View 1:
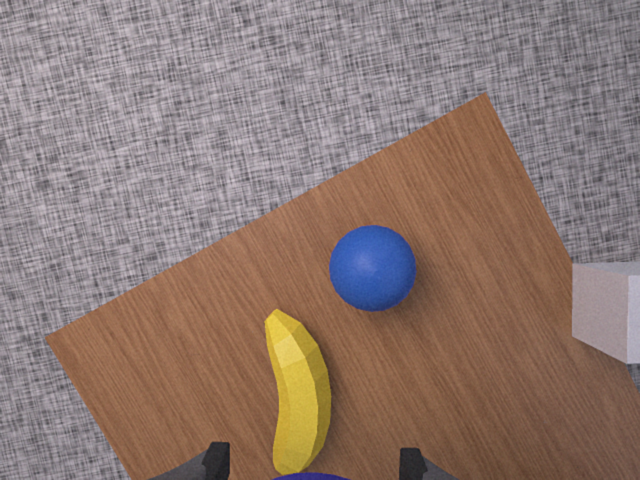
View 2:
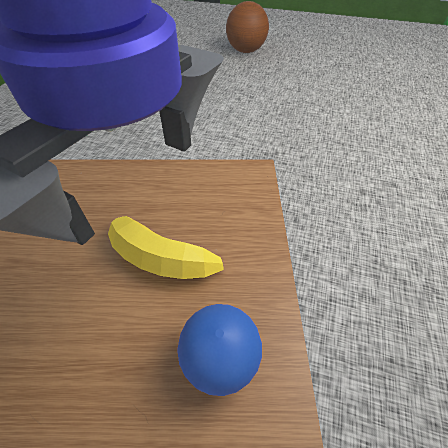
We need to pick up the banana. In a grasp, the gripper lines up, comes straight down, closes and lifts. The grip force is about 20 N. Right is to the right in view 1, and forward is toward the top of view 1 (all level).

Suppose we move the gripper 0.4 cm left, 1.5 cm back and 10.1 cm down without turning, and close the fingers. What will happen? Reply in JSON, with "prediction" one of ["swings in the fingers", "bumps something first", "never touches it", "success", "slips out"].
{"prediction": "success"}
